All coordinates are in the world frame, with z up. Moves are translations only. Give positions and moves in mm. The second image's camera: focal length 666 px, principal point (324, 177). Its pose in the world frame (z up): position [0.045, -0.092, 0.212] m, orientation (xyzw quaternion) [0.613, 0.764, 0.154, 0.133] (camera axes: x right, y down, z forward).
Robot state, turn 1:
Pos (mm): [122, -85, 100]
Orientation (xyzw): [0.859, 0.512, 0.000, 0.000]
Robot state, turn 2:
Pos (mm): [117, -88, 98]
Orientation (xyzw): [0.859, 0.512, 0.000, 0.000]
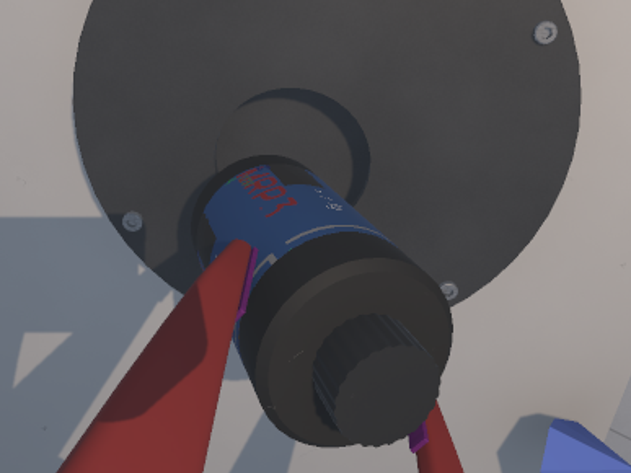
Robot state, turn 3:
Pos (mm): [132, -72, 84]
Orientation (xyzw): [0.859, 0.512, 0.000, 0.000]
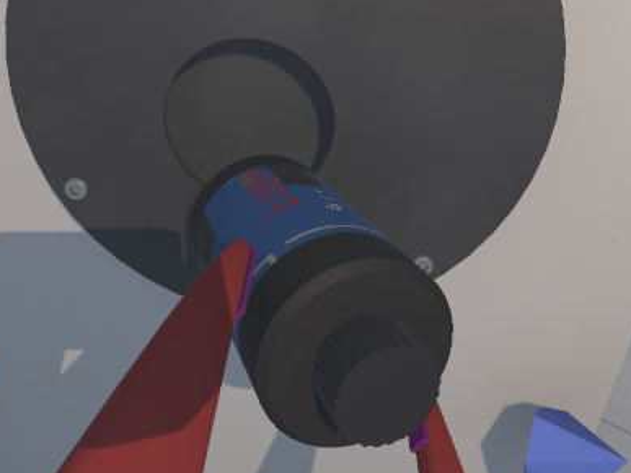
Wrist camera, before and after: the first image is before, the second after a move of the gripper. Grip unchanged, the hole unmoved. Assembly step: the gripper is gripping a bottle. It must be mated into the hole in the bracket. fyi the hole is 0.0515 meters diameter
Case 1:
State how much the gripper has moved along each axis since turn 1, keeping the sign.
[10, 13, -16]
